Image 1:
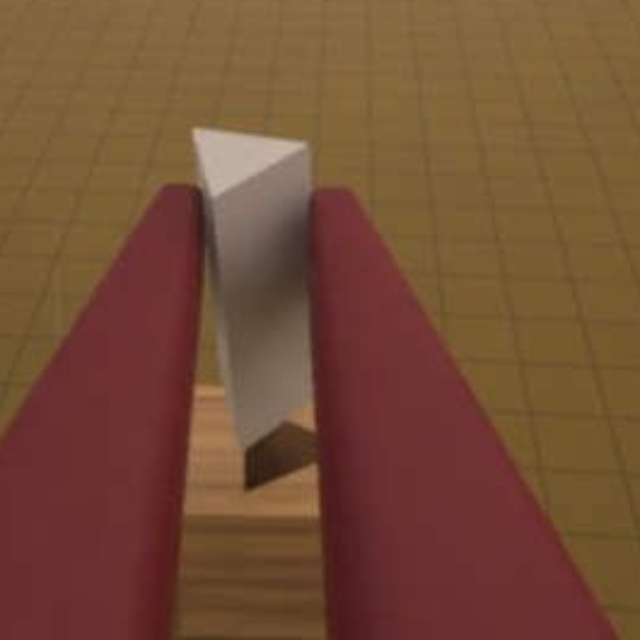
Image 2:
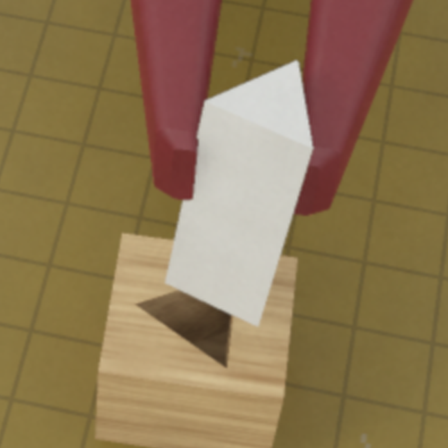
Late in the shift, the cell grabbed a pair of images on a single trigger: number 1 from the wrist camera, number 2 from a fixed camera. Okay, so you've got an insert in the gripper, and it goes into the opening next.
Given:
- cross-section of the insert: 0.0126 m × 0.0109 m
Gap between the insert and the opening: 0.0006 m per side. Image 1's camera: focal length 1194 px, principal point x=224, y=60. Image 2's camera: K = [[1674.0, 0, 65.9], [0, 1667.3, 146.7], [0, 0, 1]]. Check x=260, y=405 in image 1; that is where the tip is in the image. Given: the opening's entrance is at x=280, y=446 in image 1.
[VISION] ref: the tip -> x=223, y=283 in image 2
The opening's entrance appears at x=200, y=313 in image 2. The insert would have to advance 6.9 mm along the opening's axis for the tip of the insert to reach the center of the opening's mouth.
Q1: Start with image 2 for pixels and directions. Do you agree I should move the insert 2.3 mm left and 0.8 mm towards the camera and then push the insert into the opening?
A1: Not yet. Tilt the insert's back end 3° left and 5° towards the camera, pivoting on its tip. Twist it 11° clockwise, as seen from its back end. Then make that move, and push it straight in.
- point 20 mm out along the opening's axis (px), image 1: x=281, y=306
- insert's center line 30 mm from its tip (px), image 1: x=241, y=191
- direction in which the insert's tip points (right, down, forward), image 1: [0.08, 0.86, 0.50]
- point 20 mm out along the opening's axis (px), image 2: x=212, y=229
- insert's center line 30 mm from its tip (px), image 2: x=264, y=129
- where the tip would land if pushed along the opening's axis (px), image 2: x=219, y=311
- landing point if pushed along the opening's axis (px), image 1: x=260, y=451
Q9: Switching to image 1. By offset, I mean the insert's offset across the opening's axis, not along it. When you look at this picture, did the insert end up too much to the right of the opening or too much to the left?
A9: left
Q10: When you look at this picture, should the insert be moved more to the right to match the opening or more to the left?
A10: right
